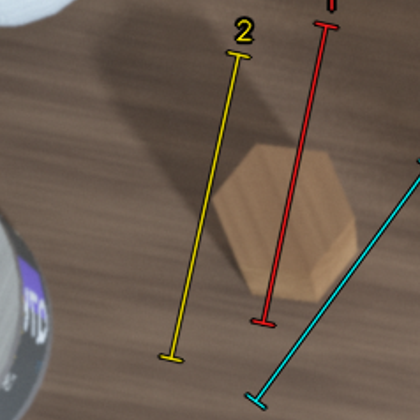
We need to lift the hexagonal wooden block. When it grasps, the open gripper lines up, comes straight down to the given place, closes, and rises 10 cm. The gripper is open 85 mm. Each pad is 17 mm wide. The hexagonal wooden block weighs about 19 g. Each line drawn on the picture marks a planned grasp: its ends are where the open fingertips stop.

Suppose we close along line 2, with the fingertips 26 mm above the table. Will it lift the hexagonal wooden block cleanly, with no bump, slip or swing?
No.
